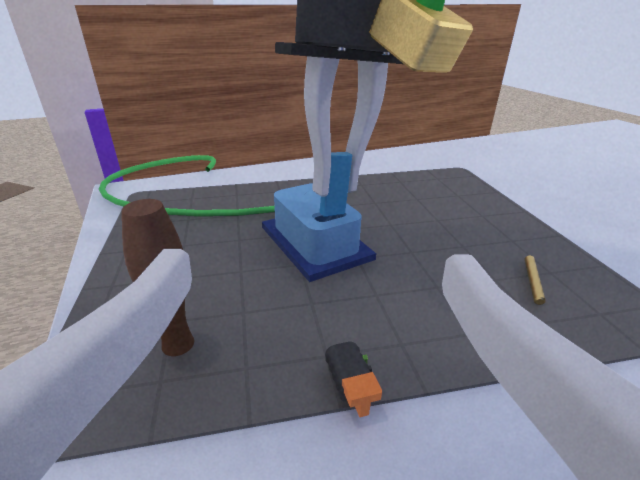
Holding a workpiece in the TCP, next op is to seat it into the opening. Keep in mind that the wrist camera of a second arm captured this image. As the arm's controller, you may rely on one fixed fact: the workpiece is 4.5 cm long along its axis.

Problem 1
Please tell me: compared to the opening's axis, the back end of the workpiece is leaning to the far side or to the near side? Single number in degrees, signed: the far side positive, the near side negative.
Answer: 6
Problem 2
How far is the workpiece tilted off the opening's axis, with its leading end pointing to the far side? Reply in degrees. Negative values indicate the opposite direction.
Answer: -6
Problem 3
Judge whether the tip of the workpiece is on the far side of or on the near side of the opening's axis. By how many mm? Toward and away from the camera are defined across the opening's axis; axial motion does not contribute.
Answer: Near side, 0.3 mm
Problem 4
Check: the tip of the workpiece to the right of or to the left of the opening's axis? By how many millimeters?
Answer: Right, 2.1 mm
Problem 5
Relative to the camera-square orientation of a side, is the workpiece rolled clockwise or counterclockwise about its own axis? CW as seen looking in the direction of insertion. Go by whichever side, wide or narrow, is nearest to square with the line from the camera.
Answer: Counterclockwise
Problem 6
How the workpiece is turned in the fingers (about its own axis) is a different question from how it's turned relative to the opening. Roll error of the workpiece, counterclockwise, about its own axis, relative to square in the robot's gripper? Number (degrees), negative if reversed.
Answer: -6
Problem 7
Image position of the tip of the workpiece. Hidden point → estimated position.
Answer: (332, 213)
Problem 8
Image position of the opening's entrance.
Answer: (329, 215)
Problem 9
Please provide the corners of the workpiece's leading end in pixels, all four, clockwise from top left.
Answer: (319, 213), (339, 210), (344, 214), (324, 216)
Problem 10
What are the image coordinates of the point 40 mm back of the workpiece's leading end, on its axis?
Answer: (338, 160)
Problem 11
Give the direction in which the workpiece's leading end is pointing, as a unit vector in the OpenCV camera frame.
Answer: [-0.08, 0.90, 0.43]
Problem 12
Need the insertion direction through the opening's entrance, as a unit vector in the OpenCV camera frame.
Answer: [0.00, 0.85, 0.53]
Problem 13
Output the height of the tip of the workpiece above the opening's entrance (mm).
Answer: 1.3 mm
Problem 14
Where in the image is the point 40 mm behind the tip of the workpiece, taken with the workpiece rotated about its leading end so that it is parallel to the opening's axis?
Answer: (333, 162)
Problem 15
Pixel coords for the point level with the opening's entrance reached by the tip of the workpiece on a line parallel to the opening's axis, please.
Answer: (332, 215)
